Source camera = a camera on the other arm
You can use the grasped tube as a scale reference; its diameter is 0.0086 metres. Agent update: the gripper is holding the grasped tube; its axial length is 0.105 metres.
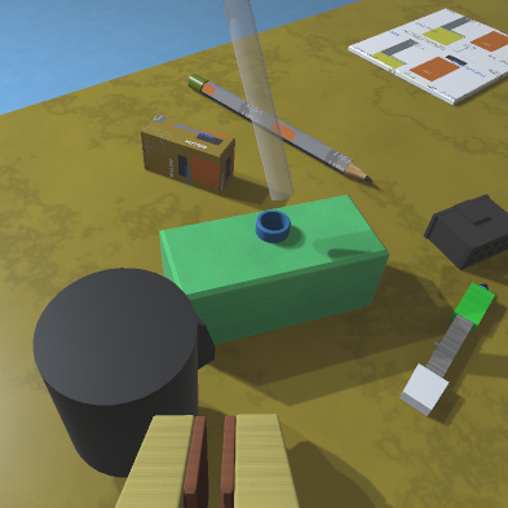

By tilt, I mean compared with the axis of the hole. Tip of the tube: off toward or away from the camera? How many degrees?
Toward, 25°

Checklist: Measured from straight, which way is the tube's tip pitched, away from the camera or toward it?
The tip is pitched 25° toward the camera.

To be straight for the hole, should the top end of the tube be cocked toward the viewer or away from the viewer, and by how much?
Toward the viewer, 25°

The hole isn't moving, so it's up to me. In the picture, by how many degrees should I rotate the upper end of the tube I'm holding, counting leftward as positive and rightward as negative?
-21°

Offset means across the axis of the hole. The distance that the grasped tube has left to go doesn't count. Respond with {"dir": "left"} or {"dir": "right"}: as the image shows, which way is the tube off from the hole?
{"dir": "right"}

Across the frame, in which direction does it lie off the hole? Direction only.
right

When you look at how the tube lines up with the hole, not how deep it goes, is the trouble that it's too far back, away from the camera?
No
